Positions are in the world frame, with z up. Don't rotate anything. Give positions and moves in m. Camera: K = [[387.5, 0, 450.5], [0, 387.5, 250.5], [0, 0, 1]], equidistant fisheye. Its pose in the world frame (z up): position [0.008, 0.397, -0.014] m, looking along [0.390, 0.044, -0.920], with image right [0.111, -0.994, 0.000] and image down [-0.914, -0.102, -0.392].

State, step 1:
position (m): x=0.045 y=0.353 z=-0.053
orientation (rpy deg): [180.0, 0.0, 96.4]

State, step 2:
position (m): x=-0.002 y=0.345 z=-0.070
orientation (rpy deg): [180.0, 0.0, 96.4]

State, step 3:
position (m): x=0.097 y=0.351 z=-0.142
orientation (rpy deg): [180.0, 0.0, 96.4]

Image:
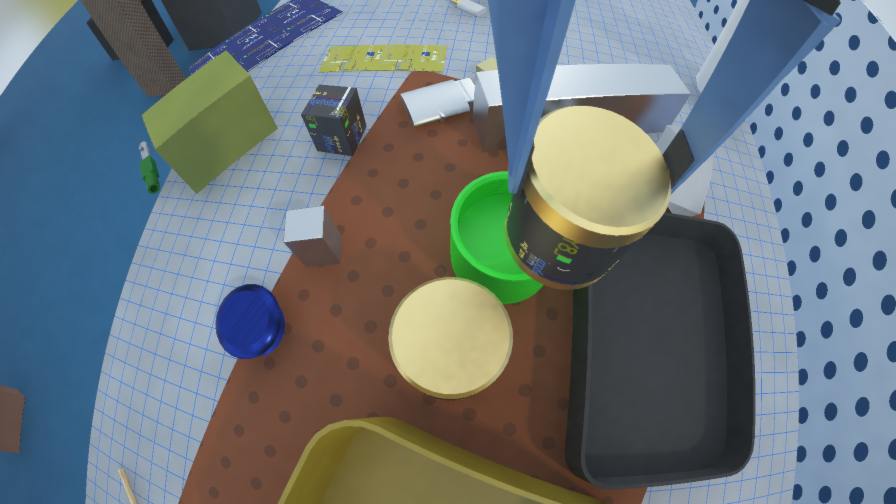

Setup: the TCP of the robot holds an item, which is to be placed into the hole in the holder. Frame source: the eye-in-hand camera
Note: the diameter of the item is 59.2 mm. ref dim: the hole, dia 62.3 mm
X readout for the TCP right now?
0.097

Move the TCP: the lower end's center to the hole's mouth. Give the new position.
x=0.113 y=0.374 z=-0.164
